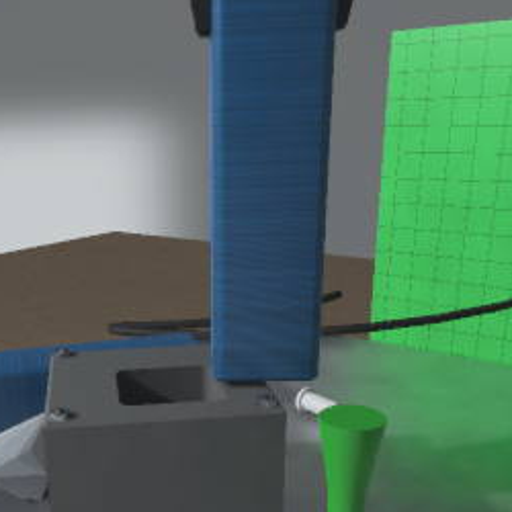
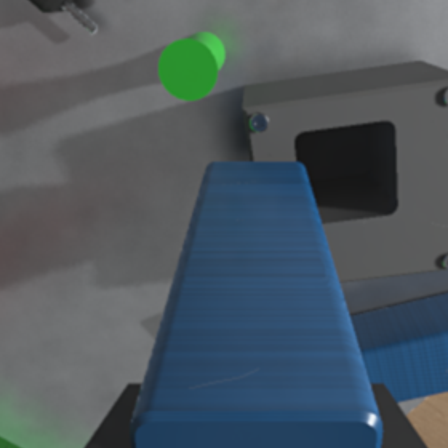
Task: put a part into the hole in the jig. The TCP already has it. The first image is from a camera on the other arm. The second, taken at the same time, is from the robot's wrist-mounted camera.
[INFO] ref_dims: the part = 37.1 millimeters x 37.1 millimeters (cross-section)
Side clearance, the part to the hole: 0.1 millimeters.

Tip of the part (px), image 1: (261, 365)
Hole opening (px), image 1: (168, 384)
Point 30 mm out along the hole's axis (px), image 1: (166, 303)
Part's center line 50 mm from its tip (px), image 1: (264, 230)
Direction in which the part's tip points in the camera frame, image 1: [0.03, 0.93, 0.35]
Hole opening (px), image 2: (347, 175)
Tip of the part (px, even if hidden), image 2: (255, 207)
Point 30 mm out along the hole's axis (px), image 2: (361, 202)
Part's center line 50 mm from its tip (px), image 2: (255, 267)
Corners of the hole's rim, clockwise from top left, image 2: (293, 133), (395, 119), (398, 214), (303, 226)
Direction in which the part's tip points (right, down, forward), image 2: [0.00, -0.41, 0.91]
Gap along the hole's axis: 2.4 mm
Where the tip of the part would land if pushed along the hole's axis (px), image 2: (255, 205)
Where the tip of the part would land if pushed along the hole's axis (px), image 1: (261, 371)
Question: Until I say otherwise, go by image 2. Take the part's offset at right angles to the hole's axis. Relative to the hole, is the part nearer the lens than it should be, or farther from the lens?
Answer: Farther
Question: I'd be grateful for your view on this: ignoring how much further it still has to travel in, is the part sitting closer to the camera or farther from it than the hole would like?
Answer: farther
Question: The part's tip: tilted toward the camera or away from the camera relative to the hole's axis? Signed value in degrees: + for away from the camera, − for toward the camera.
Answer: 0
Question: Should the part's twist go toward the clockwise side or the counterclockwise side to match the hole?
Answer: counterclockwise
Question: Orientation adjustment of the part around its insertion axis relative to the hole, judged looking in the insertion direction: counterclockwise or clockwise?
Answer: counterclockwise
